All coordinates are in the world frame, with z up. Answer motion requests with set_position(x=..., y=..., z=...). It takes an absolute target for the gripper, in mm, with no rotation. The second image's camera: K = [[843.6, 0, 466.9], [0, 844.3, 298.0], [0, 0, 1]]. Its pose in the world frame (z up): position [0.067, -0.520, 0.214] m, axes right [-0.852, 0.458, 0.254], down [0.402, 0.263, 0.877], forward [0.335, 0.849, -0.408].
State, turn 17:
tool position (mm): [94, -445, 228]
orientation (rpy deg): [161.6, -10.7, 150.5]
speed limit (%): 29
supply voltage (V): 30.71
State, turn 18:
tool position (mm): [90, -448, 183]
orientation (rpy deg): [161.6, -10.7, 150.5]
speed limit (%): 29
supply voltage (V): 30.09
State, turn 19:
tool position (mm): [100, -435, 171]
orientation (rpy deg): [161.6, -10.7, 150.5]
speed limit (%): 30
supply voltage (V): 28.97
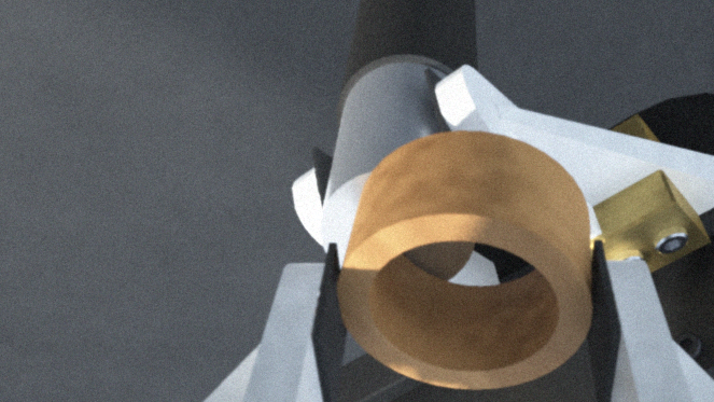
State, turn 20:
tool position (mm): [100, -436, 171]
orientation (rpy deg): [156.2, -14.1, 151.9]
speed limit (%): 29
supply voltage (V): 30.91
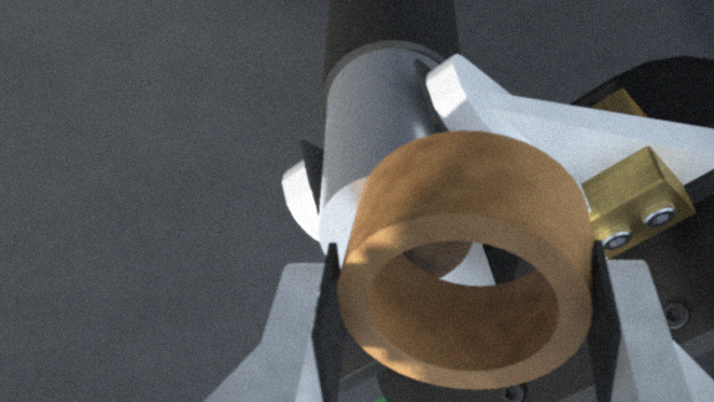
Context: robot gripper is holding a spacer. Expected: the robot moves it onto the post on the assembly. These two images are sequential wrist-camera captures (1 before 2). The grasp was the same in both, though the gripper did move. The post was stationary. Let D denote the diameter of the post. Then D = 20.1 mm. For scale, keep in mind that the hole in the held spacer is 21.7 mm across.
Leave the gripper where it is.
set_position(x=100, y=-436, z=171)
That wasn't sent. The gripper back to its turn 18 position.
set_position(x=90, y=-448, z=183)
